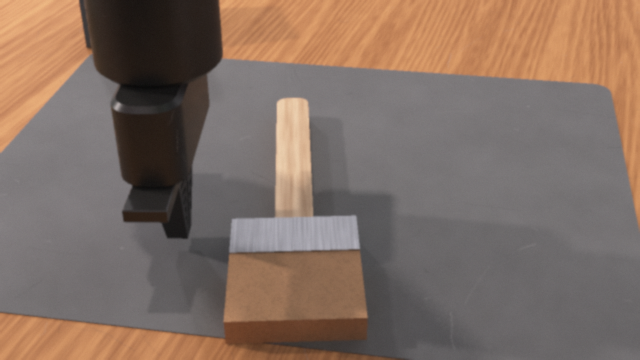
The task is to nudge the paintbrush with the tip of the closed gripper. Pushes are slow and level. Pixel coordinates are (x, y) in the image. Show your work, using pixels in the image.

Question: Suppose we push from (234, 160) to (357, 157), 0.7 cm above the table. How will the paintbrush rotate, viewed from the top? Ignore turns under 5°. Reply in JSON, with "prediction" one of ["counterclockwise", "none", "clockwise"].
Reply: Center of mass: (294, 228)
Looking along the push, its line passes 6.2 cm left of the center of mass.
Pushing on the left turns it clockwise.
Answer: {"prediction": "clockwise"}
